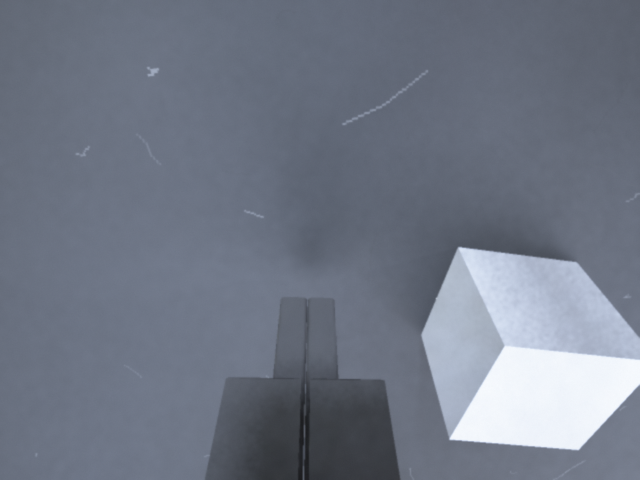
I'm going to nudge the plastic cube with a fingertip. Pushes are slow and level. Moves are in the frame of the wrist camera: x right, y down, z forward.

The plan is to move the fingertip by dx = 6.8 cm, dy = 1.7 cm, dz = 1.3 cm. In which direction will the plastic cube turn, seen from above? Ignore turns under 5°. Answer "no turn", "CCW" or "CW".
CCW

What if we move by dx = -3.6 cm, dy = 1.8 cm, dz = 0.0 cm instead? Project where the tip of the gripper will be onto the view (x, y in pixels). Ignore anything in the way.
(196, 364)

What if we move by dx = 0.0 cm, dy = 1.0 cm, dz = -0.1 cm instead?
(307, 342)

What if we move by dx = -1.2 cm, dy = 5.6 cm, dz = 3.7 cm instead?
(279, 432)

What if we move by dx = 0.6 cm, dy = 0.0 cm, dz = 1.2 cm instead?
(326, 304)

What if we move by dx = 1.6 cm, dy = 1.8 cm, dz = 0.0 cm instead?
(357, 366)

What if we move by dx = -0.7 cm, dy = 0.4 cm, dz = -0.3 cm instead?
(284, 324)
